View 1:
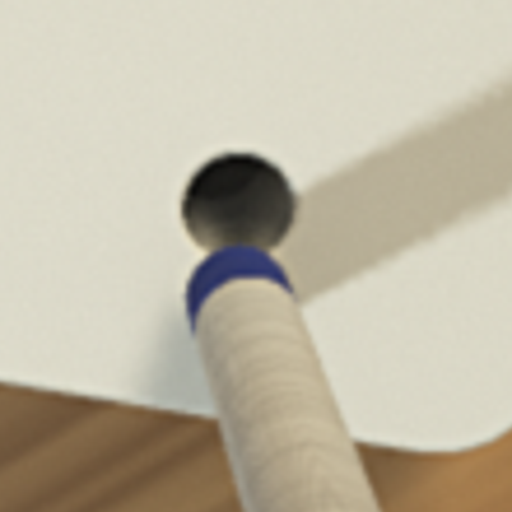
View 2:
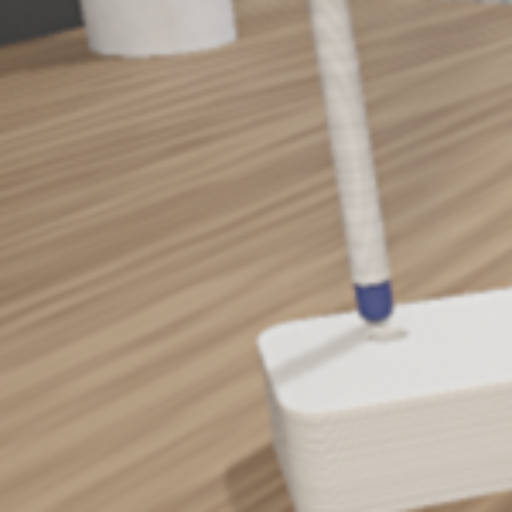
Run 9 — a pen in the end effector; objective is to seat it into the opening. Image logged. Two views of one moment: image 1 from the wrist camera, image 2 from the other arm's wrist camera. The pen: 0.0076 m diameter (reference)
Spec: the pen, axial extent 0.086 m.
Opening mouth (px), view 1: (238, 209)
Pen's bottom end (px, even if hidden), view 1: (236, 291)
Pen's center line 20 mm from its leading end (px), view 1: (268, 385)
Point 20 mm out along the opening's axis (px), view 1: (267, 277)
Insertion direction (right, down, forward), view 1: [-0.02, -0.21, 0.98]
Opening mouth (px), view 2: (387, 334)
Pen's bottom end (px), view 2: (377, 318)
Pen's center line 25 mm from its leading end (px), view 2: (359, 201)
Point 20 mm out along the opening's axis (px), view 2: (376, 241)
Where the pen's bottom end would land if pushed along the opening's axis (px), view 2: (378, 325)
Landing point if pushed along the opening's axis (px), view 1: (234, 286)
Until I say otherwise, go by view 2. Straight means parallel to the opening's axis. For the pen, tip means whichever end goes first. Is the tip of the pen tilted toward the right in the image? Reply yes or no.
yes
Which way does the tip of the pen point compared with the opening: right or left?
Right
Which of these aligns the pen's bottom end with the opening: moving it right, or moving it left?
Right
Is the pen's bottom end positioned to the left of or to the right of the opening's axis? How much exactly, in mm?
2 mm left
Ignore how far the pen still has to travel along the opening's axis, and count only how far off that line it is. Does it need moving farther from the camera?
No.
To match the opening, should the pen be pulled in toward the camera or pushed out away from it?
Pulled in
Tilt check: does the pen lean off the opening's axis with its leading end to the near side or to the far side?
Near side
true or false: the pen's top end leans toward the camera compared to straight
false
